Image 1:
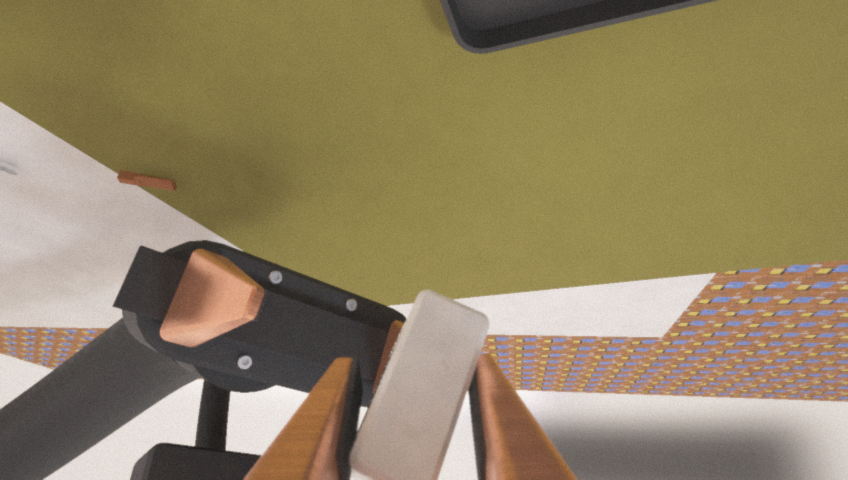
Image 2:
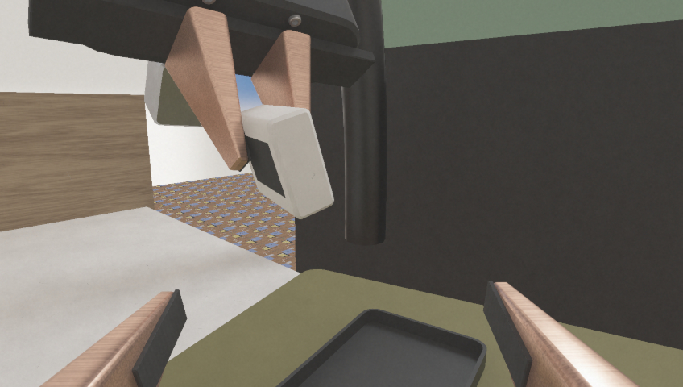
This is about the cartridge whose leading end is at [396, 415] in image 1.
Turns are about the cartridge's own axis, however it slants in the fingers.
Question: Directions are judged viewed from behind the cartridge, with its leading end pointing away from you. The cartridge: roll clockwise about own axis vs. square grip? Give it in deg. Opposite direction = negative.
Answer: 22.6
